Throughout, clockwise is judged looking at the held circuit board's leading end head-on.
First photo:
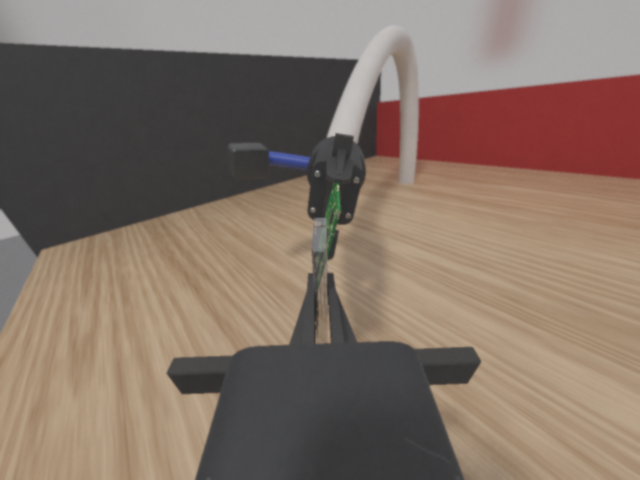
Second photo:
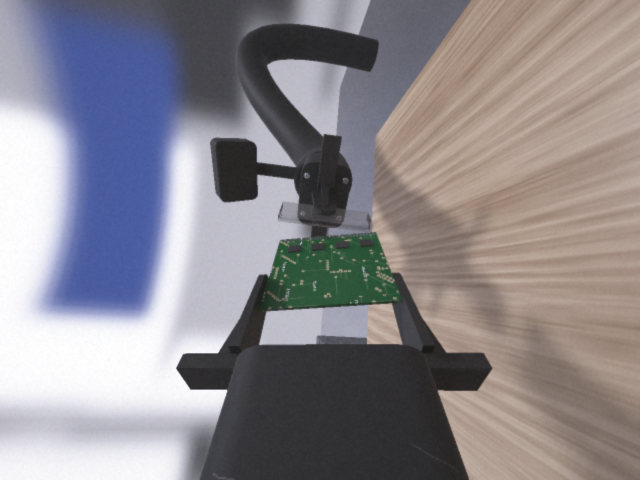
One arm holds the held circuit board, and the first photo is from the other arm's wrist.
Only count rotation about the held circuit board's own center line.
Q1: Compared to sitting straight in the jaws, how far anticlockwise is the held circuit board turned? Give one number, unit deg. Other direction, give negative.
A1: -4
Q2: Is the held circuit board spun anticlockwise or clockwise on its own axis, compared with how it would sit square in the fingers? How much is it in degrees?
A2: 4 deg clockwise
